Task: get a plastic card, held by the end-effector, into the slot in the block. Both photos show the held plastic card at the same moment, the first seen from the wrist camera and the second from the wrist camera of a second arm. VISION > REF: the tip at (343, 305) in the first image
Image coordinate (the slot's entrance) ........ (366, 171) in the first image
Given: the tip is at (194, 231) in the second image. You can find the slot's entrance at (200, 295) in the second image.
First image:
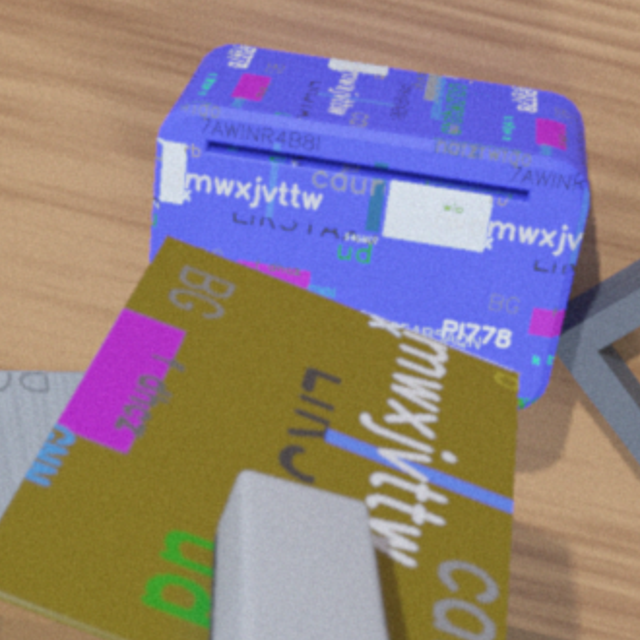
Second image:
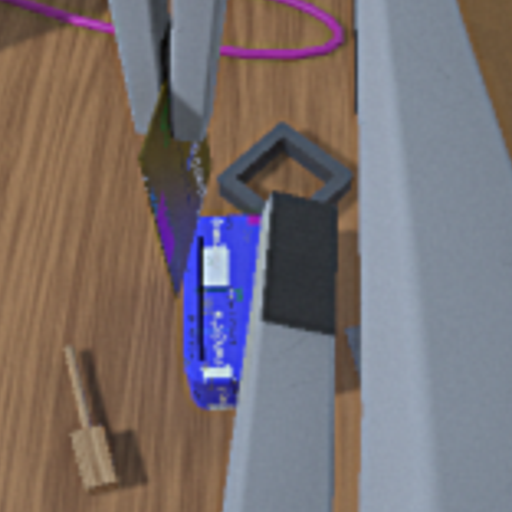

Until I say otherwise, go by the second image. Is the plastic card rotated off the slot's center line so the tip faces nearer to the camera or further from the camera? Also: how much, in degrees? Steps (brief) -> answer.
Tip at (194, 231)
50 mm back along its center line: (179, 151)
If it were straight, that would be at (182, 149)
The difference has a component of 1.8 px nearer to the camera
At about 2.69 px/mm, that's 1.8 / 2.69 = 0.7 mm
Its rear end leans asin(0.7 / 50) = 1° that way, so its tip points further from the camera
Answer: further, 1 degree
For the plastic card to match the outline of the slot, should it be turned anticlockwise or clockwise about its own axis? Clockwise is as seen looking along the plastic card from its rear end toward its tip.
anticlockwise
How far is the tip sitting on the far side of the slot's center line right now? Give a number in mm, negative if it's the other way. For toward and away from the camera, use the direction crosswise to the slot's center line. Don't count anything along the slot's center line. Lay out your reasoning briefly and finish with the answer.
The second image: tip at (194, 231), slot at (200, 295)
The first image: tip at (343, 305), slot at (366, 171)
Let g be the gap along the axis, d the offset away from the second image's camera, and s the offset to the right in the second image
s ≈ 1.4 mm
In the second image it looks 22.7 mm out along the axis: 0.44 g + 0.9 d = 22.7
In the first image it looks 18.9 mm out along the axis: 0.37 g - 0.22 d + 0.9 s = 18.9
Solving: g = 48.6 mm, d = 1.5 mm
Answer: +1.5
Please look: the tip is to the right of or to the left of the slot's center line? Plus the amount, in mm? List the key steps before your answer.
Tip at (194, 231), slot at (200, 295)
Gap along the axis ≈ 48.9 mm
Pushed straight in, it lands at (203, 291)
Its miss has a component of 3.6 px to the right
Scale that way ≈ 2.51 px/mm
Offset = 3.6 / 2.51 = 1.4 mm
Answer: right, 1.4 mm
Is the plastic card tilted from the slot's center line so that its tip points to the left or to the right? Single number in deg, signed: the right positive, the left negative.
+1
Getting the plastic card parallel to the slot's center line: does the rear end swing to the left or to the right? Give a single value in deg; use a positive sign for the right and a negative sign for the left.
+1
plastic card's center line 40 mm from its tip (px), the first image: (302, 444)
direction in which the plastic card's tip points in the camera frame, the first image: [0.16, -0.49, 0.85]
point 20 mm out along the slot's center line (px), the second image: (196, 273)
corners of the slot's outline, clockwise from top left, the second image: (197, 236), (202, 236), (204, 359), (198, 359)
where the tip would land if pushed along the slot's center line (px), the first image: (374, 179)
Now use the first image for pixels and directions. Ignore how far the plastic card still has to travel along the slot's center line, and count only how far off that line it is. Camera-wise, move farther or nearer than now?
Nearer
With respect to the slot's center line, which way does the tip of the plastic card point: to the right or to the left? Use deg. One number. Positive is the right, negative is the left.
+1
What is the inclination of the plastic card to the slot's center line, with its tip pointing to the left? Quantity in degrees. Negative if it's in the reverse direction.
-1
